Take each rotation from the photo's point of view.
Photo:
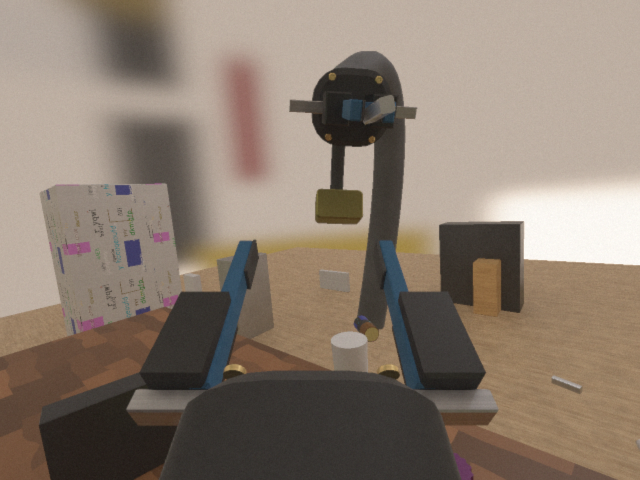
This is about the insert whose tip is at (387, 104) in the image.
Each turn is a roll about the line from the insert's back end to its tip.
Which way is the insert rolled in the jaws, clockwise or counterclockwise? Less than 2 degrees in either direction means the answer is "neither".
counterclockwise
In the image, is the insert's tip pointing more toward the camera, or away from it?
toward
